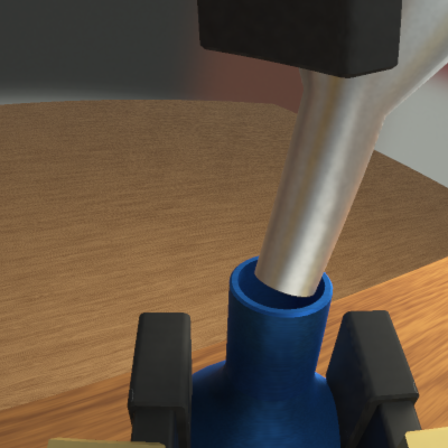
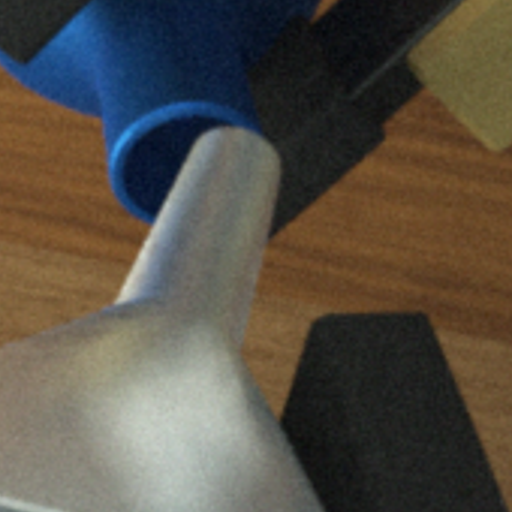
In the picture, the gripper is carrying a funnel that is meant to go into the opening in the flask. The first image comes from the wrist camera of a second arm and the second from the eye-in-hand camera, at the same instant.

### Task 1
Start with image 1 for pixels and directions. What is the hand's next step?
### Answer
Tilt the funnel's tail end 12° to the left and 16° toward the viewer, pivoting on its tip. Move the funnel 5.0 mm away from the viewer. Then guide it straight in.
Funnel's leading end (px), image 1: (284, 281)
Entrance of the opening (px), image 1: (281, 281)
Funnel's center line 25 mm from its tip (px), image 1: (342, 110)
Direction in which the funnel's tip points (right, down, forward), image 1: [-0.26, 0.90, 0.35]
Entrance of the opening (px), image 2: (189, 170)
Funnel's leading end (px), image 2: (235, 166)
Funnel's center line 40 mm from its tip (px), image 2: (121, 473)
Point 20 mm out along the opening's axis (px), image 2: (215, 309)
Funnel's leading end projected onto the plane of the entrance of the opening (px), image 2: (229, 143)
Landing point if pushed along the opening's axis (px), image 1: (282, 301)
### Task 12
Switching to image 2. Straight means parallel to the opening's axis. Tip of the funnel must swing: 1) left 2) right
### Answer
1
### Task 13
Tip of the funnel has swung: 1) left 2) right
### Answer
2
